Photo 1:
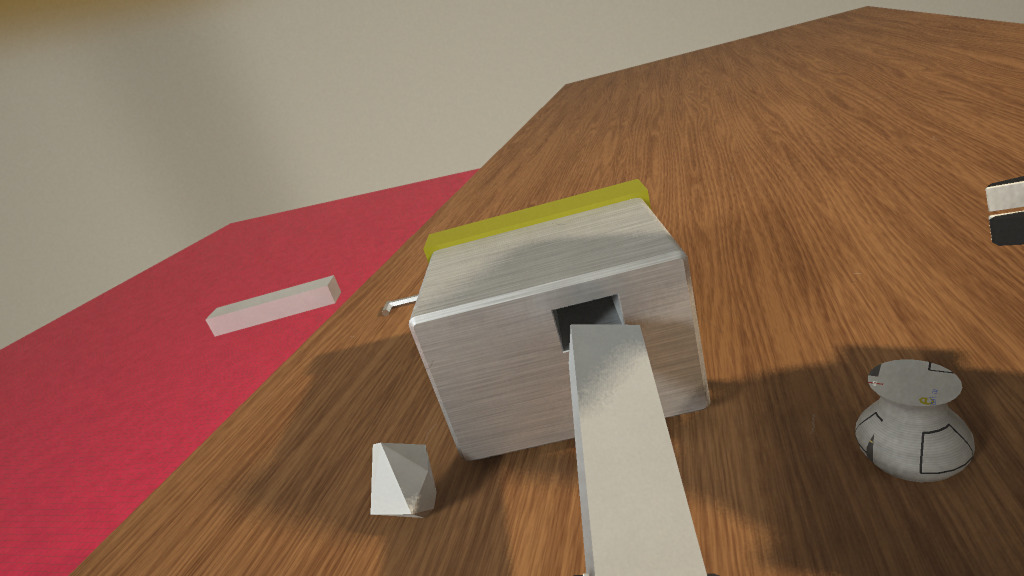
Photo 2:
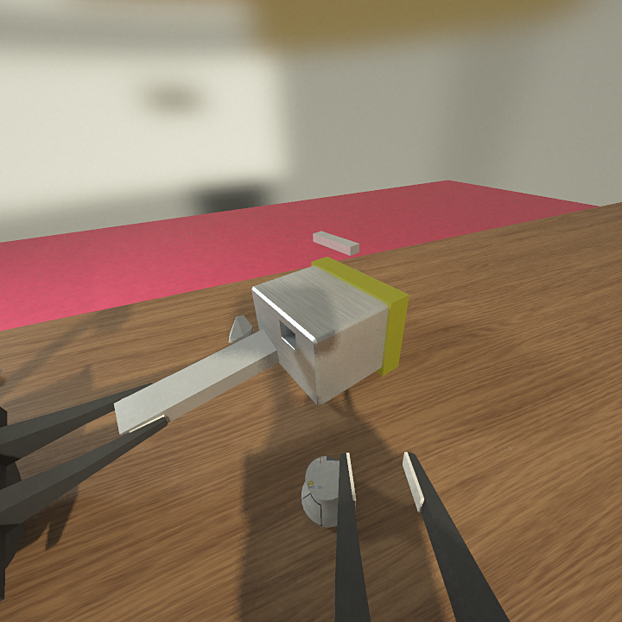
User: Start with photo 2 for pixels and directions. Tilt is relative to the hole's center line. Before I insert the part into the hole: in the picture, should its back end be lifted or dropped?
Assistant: Lifted
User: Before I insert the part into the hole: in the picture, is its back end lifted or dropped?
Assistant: Dropped
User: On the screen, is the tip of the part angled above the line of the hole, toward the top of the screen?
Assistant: Yes
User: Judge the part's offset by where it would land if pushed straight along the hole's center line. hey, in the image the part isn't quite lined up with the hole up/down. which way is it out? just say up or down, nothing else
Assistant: down
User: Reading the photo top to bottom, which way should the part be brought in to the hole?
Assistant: Toward the top
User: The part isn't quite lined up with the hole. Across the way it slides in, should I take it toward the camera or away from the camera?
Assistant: away
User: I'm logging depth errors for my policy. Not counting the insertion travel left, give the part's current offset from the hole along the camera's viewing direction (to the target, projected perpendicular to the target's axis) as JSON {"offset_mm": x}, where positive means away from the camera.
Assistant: {"offset_mm": -1.8}
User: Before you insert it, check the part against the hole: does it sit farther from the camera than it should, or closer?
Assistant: Closer
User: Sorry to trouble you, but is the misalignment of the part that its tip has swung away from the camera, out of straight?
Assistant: No
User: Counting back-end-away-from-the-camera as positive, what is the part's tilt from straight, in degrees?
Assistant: 8 degrees
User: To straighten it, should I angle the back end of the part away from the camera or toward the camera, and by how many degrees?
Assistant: Toward the camera, 8 degrees
